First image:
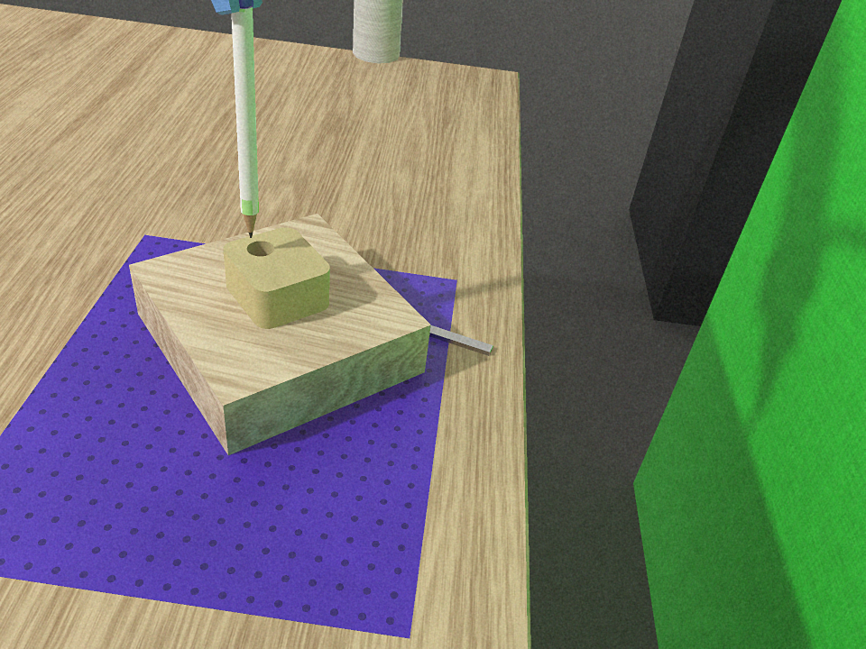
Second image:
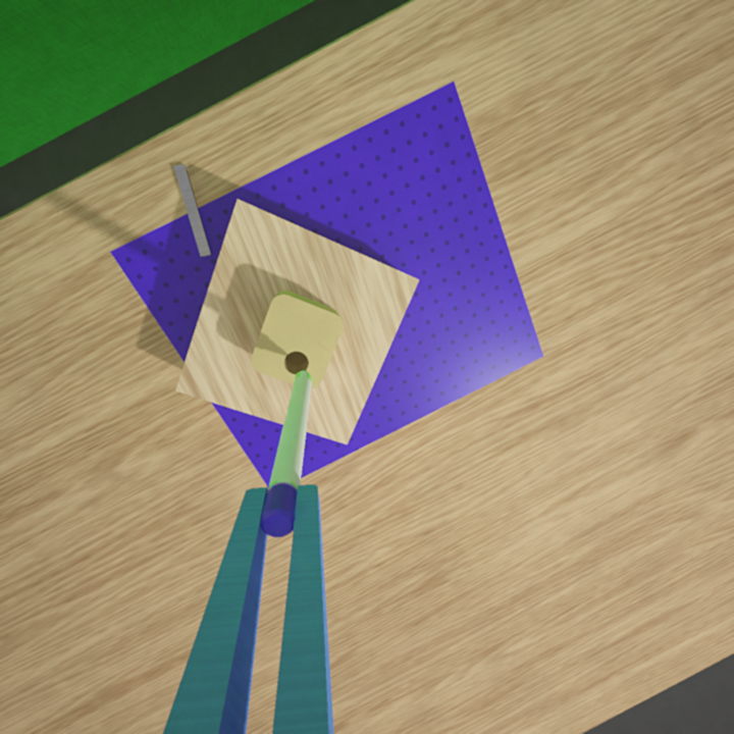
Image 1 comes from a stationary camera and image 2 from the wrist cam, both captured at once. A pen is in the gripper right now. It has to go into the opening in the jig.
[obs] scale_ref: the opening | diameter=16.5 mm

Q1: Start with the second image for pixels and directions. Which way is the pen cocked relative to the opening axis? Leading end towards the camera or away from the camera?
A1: towards
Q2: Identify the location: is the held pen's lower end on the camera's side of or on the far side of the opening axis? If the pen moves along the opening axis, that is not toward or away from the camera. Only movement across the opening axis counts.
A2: far side
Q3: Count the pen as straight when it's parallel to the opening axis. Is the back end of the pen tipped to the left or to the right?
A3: left
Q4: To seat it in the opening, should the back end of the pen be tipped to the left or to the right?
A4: right
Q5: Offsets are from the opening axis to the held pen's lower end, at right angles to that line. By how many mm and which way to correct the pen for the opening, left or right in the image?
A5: 6 mm left
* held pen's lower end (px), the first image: (250, 237)
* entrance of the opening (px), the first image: (260, 248)
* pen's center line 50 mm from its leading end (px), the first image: (247, 160)
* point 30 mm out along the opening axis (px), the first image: (258, 206)
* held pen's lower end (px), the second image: (305, 369)
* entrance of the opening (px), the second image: (296, 363)
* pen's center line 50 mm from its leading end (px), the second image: (299, 399)
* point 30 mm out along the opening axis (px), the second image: (295, 376)
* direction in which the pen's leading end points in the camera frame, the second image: [-0.09, -0.31, 0.95]
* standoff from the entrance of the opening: 10 mm
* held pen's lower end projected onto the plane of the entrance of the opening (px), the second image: (305, 365)
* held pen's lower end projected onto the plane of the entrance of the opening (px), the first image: (251, 251)
